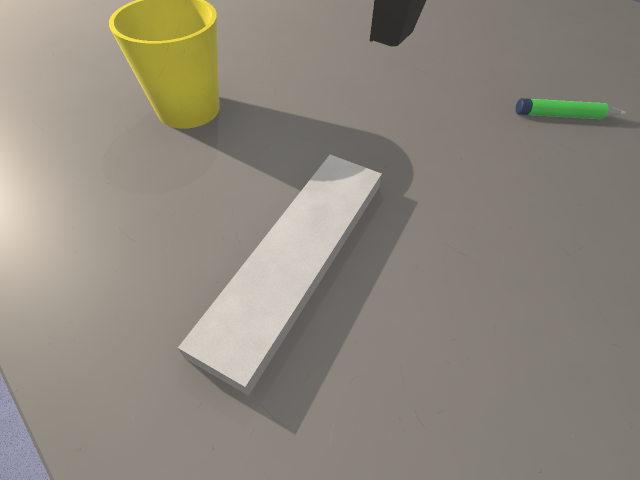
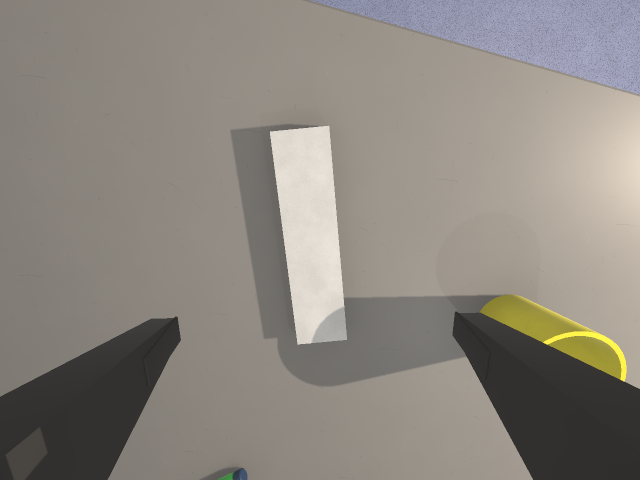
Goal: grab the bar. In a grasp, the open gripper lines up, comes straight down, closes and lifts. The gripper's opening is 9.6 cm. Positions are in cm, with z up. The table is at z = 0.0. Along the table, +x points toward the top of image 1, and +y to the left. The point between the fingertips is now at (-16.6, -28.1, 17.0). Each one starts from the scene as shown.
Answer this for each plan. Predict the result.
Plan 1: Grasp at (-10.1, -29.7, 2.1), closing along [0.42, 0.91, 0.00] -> The fingers miss it, and close on air.
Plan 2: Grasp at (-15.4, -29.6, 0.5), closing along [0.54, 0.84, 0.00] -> It's held firmly, and lifts cleanly.
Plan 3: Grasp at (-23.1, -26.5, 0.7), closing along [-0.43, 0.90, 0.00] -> It slips out as the fingers close.
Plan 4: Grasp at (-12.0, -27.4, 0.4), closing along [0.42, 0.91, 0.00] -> A finger hits the bar on the way in.
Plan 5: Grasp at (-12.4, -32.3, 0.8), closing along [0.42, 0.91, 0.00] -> It's held firmly, and lifts cleanly.
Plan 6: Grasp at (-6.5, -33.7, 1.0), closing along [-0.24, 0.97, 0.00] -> A finger catches its edge, and pushes it aside.
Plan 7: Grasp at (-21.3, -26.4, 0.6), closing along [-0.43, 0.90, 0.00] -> It slips out as the fingers close.
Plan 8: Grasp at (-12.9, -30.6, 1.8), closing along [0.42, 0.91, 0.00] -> The fingers miss it, and close on air.
